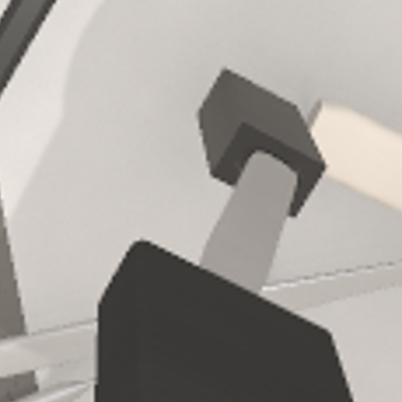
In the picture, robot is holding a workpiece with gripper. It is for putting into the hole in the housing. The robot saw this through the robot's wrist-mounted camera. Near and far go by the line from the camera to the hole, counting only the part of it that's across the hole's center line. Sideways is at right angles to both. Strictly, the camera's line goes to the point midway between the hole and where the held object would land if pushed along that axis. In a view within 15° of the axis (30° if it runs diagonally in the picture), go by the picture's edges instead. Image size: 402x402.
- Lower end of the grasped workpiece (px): (275, 164)
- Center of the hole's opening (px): (269, 171)
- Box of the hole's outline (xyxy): [236, 146, 301, 195]
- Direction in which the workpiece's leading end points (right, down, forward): [0.24, -0.42, 0.88]
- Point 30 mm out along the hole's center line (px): (291, 233)
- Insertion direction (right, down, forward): [0.02, -0.52, 0.86]
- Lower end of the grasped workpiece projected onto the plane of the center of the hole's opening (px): (274, 160)
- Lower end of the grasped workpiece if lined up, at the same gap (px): (270, 175)

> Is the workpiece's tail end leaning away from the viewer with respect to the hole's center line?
No

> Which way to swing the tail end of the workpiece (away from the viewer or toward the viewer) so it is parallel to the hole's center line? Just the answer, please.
Away

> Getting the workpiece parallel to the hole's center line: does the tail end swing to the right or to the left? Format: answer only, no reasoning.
Right

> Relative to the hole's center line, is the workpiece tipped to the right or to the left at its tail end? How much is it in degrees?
Left, 10°

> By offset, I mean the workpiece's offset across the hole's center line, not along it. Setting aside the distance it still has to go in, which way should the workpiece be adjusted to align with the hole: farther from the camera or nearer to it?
Farther

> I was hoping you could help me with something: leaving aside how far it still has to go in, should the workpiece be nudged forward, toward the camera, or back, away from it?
back
